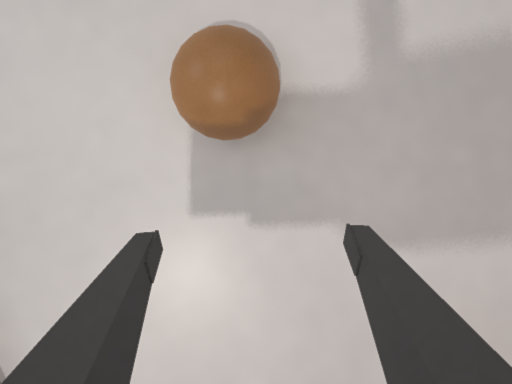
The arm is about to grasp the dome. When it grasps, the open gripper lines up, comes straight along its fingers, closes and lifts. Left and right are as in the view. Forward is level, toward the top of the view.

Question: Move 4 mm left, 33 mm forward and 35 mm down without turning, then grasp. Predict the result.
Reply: A finger catches its edge, and pushes it aside.

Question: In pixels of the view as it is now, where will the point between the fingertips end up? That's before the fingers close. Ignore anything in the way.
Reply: (241, 134)

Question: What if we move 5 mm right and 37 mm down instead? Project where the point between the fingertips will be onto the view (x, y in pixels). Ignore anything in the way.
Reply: (264, 211)

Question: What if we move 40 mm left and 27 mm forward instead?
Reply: (125, 152)
